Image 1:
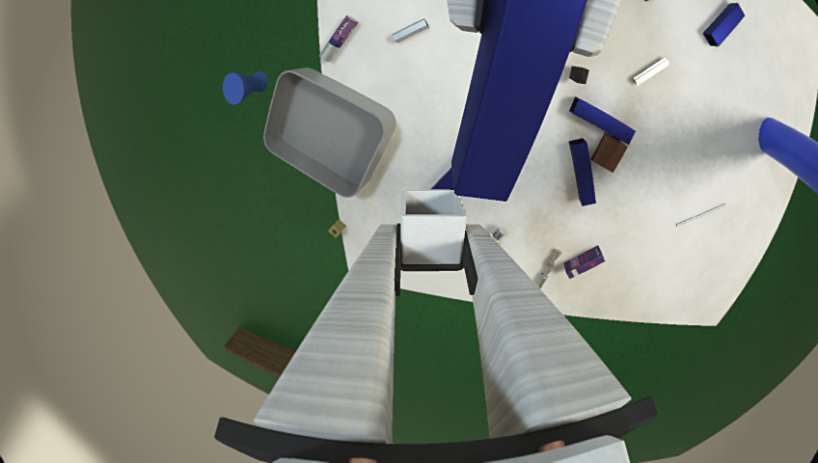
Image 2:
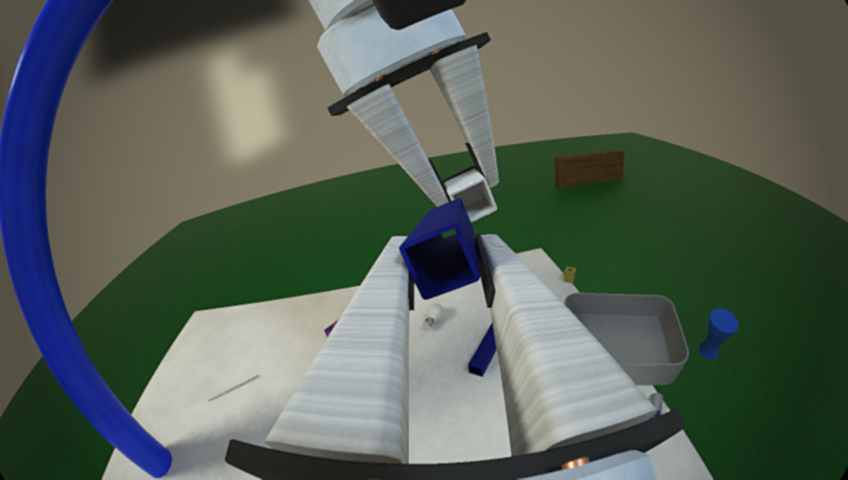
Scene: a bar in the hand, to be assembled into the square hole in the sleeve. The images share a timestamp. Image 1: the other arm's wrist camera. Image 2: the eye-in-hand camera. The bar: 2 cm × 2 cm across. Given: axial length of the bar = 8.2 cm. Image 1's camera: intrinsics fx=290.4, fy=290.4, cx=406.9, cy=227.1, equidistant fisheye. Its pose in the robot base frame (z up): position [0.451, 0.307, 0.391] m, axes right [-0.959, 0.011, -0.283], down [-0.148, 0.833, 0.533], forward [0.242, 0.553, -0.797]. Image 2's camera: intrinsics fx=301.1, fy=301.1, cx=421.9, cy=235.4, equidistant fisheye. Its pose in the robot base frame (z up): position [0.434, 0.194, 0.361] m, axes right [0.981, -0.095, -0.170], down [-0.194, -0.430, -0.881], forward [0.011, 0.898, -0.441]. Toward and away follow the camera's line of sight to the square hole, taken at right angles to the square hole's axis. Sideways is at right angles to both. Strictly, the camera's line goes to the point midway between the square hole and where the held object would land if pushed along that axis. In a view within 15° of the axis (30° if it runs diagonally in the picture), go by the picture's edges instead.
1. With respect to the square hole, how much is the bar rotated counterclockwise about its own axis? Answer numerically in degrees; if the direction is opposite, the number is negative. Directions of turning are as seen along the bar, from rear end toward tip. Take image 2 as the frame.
-1.6
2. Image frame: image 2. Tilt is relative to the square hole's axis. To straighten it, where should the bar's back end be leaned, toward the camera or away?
It should be leaned away from the camera.
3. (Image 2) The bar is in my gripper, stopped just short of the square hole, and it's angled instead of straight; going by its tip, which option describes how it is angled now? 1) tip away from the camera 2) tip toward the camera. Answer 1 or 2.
1
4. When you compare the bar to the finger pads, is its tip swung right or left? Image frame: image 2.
right
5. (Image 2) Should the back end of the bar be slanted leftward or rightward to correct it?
It should be slanted rightward.
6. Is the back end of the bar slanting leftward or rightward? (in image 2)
It slants leftward.
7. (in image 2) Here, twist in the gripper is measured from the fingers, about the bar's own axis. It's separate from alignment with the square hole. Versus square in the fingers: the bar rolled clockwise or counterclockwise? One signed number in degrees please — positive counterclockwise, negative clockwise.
23.2
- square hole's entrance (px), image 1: (431, 201)
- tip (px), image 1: (478, 179)
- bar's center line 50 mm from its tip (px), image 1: (520, 51)
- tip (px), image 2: (451, 219)
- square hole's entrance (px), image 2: (474, 202)
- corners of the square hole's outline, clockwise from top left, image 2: (452, 195), (483, 180), (494, 208), (465, 222)
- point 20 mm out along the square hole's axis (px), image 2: (483, 215)
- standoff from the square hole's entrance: 10.0 mm
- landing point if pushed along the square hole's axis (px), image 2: (448, 213)
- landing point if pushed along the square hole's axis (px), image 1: (475, 203)
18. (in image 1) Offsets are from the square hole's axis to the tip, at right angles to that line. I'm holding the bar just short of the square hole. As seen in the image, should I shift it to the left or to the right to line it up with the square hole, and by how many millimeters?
To the left, 17.0 mm
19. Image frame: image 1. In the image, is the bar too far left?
No
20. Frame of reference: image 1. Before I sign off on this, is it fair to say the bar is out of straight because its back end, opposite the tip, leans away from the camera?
No
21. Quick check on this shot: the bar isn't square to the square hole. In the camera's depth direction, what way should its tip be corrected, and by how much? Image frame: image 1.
Toward the camera, 18.5°
